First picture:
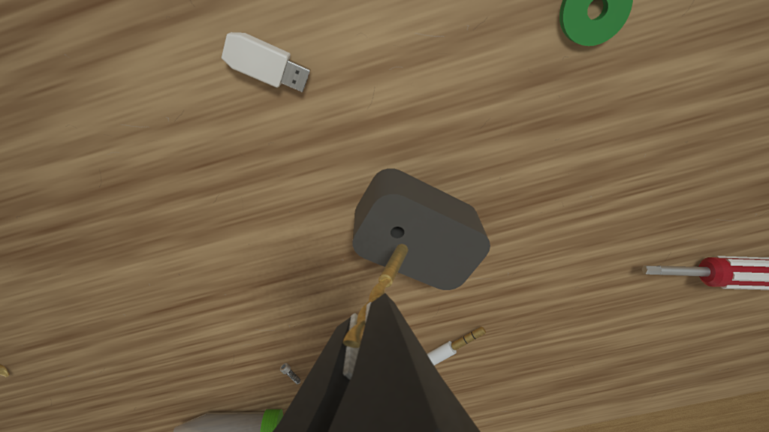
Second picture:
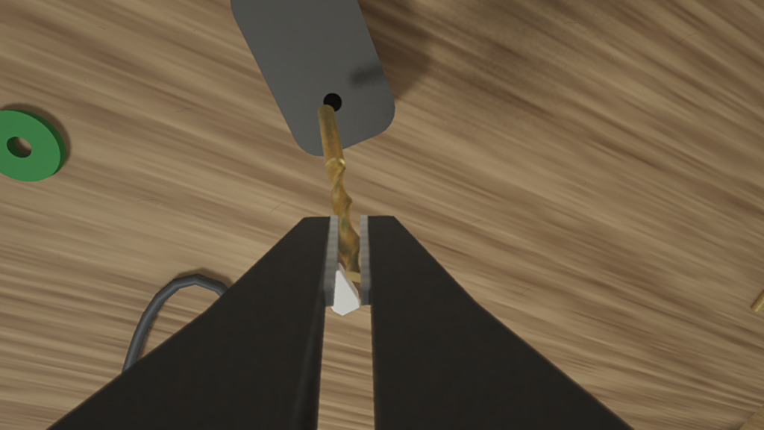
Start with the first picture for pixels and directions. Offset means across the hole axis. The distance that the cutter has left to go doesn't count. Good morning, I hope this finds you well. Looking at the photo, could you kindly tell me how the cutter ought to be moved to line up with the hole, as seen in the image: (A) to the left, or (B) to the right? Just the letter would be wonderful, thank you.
A

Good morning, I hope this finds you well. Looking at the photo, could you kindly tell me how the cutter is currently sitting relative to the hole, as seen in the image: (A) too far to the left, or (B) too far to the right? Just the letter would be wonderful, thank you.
B

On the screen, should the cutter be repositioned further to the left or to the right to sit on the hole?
It should be repositioned further to the left.

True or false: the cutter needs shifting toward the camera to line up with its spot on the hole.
False

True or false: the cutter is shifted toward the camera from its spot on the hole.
True

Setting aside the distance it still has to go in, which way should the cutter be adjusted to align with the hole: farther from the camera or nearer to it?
Farther

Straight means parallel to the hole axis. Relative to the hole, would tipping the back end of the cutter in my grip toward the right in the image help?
Yes

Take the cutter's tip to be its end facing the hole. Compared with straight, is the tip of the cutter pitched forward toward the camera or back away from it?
The tip is pitched back away from the camera.
